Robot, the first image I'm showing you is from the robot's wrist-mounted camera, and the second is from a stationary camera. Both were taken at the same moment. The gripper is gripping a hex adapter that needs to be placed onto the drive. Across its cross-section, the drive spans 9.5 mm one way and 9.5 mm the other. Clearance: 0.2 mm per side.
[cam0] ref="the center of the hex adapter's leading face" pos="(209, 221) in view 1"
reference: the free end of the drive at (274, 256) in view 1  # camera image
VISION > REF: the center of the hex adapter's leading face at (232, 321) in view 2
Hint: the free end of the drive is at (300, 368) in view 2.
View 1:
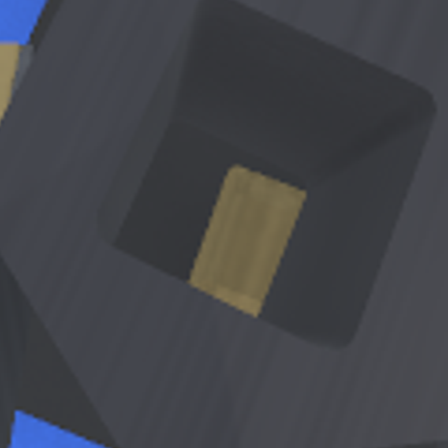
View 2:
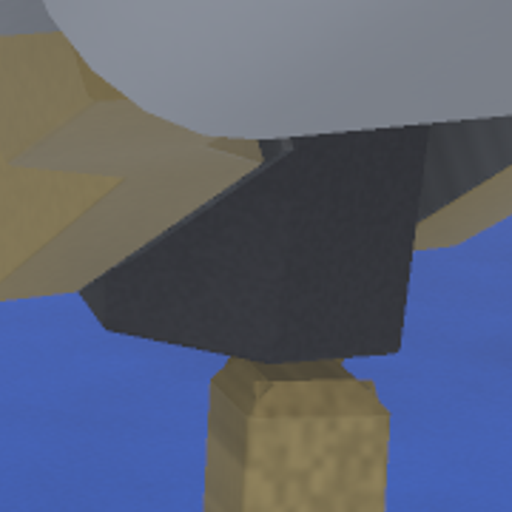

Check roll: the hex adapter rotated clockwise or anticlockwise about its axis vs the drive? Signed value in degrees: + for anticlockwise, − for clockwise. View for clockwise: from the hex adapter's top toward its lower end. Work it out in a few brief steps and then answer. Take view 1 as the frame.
Across its lower end, its midline runs from (74, 156) to (348, 288)
Matched to the drive, that would run from (70, 166) to (351, 278)
So it's rolled about 4° clockwise
Answer: -4

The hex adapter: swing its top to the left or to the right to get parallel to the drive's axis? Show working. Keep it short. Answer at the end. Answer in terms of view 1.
Lower end at (209, 221)
30 mm back along its center line: (263, 169)
If it were straight, that would be at (207, 152)
The difference has a component of 55.8 px to the right
At about 26.11 px/mm, that's 55.8 / 26.11 = 2.1 mm
Its top leans asin(2.1 / 30) = 4° that way, so its lower end points to the left
Answer: left

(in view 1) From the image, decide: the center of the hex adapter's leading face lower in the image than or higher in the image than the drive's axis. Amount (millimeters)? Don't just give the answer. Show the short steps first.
Lower end at (209, 221), drive at (274, 256)
Gap along the axis ≈ 3.0 mm
Pushed straight on, it lands at (210, 225)
Its miss has a component of 30.0 px toward the top of the picture
Scale that way ≈ 16.19 px/mm
Offset = 30.0 / 16.19 = 1.9 mm
Answer: 1.9 mm higher

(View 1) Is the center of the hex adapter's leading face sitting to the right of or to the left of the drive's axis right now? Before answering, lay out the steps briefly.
Lower end at (209, 221), drive at (274, 256)
Gap along the axis ≈ 3.0 mm
Pushed straight on, it lands at (210, 225)
Its miss has a component of 64.5 px to the left
Scale that way ≈ 15.31 px/mm
Offset = 64.5 / 15.31 = 4.2 mm
Answer: left

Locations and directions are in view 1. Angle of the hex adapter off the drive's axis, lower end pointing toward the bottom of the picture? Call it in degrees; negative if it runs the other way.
-1
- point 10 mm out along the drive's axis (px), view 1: (283, 245)
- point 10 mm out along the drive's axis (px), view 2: (309, 215)
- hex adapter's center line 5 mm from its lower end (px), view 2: (242, 245)
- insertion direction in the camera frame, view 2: [-0.04, 0.99, 0.13]
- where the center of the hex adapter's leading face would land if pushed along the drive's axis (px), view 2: (230, 367)

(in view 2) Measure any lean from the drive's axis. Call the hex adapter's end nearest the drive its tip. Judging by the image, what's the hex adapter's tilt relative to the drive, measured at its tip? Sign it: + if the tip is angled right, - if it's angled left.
-4°

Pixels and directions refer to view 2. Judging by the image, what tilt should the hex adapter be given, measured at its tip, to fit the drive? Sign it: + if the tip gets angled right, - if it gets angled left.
4°
